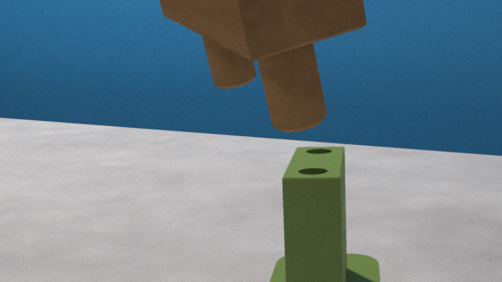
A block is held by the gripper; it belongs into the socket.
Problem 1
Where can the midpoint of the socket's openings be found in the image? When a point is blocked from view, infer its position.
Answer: (316, 160)
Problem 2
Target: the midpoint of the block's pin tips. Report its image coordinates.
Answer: (264, 100)
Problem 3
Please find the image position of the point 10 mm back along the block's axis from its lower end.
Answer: (250, 38)
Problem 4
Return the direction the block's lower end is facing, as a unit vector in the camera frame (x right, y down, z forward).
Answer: [0.22, 0.91, 0.34]
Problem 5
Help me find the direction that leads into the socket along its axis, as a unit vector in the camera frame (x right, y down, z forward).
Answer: [0.04, 0.98, 0.17]
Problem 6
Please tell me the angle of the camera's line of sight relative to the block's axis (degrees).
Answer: 73
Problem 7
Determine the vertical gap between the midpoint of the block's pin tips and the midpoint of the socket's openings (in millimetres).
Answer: 31.8
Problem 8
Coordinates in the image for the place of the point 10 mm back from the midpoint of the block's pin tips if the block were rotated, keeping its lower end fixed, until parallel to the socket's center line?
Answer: (261, 35)
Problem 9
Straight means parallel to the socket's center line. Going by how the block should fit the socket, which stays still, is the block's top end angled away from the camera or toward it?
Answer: The top end is angled 11 degrees toward the camera.
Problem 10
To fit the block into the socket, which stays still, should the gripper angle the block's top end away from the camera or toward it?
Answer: Angle the top end 11 degrees away from the camera.
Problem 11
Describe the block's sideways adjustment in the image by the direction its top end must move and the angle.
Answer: Right, 10°
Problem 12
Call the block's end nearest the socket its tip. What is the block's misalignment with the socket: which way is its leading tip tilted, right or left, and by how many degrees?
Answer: Right, 10 degrees
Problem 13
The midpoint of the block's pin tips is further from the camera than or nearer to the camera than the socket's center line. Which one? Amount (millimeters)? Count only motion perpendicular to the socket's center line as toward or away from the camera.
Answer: 102.7 mm nearer
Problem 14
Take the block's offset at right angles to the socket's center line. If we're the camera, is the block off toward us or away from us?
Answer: toward us
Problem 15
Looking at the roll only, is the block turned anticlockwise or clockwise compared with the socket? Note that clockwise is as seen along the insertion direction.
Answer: anticlockwise
